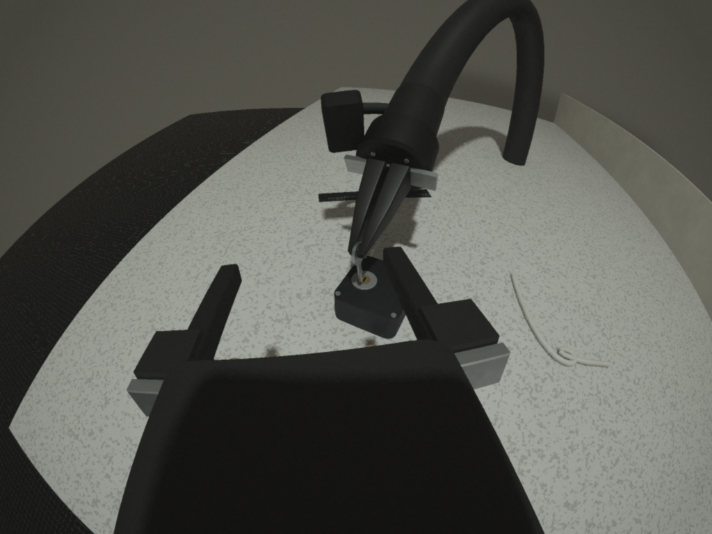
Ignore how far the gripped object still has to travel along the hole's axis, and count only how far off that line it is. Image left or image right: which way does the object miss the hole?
Image left
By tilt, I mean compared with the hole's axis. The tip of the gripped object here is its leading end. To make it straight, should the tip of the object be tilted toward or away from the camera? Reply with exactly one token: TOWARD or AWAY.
AWAY
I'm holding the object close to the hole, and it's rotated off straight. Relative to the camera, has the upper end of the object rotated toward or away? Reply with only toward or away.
away
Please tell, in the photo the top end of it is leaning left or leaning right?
left
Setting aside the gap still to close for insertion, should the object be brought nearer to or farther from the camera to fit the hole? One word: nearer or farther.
farther
